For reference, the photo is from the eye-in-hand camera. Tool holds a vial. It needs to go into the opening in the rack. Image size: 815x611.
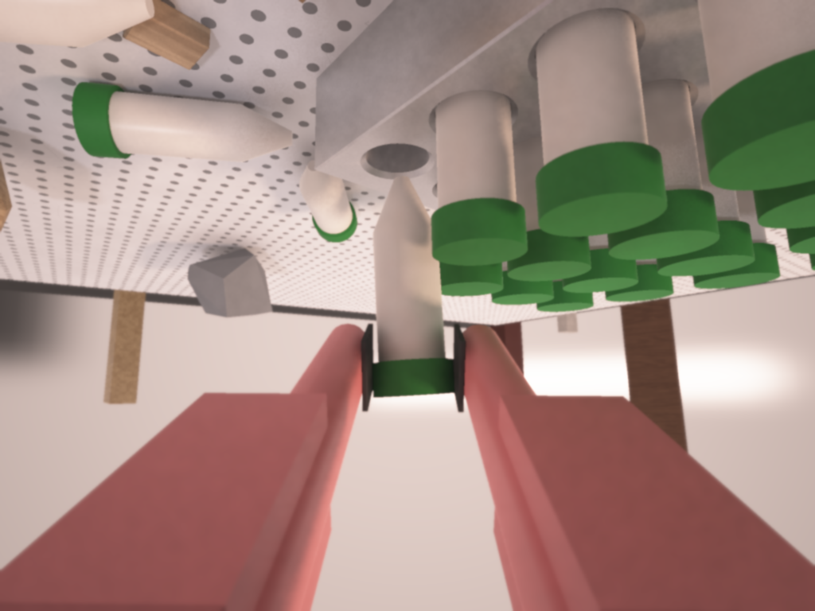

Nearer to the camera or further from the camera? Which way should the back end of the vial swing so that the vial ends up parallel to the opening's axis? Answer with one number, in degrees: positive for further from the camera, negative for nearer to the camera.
0

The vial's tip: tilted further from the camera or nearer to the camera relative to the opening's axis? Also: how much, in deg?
0°

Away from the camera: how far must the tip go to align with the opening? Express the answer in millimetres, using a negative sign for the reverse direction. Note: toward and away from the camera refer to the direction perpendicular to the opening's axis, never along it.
0.1

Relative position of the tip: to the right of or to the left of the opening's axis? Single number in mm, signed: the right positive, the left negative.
1.5

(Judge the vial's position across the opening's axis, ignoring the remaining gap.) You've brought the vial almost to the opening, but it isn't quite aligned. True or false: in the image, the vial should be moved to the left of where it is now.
True

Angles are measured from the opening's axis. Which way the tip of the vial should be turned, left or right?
It should be turned to the right.
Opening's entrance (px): (397, 162)
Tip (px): (401, 179)
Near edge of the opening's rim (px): (397, 146)
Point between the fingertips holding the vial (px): (413, 355)
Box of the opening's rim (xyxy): [365, 146, 429, 177]
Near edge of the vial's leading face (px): (401, 175)
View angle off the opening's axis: 62°
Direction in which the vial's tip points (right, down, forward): [-0.06, -0.98, 0.18]

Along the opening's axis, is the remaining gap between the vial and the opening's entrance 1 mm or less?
No
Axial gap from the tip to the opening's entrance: 6.8 mm
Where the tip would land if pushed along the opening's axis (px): (401, 162)
